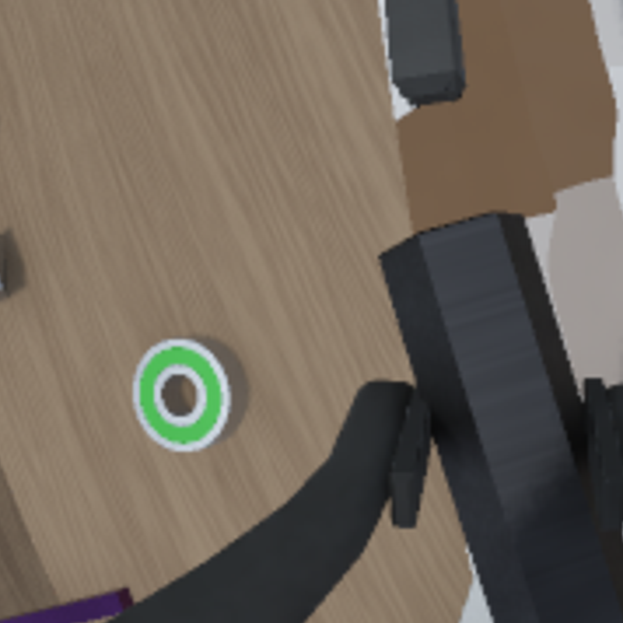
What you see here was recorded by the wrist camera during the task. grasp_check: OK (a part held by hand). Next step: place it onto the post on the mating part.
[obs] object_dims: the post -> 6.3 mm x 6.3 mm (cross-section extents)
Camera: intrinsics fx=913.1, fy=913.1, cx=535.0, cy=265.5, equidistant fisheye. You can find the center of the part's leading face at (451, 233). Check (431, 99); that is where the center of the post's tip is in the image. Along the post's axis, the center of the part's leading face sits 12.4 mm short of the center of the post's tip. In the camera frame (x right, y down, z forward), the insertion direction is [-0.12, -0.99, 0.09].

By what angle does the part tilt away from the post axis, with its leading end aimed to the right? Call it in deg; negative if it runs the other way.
-10.3

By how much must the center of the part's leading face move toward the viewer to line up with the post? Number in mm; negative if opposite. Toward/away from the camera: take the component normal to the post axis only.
+5

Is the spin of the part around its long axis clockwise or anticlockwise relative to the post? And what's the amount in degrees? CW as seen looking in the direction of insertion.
clockwise, 14.6°

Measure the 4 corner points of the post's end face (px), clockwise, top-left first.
(399, 96), (453, 87), (462, 102), (410, 110)

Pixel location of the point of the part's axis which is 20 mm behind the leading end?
(511, 428)

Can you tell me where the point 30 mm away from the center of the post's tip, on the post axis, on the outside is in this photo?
(467, 416)

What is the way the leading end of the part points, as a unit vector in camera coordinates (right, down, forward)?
[-0.30, -0.95, 0.09]

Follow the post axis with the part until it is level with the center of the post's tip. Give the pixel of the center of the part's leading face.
(438, 112)
